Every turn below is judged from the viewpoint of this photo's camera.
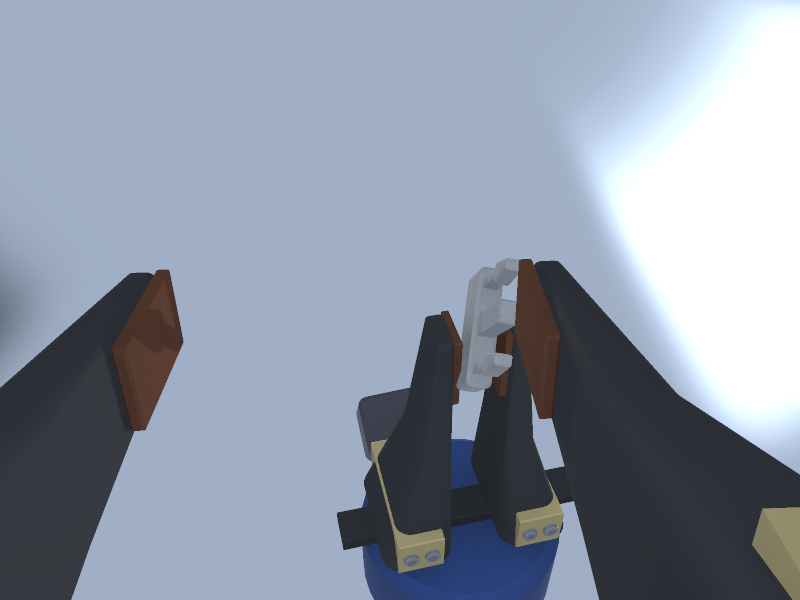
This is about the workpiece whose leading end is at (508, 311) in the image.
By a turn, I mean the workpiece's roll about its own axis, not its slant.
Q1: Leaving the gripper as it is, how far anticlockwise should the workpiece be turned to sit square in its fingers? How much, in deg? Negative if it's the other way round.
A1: 19

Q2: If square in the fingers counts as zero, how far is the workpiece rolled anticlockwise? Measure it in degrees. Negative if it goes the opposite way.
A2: -19
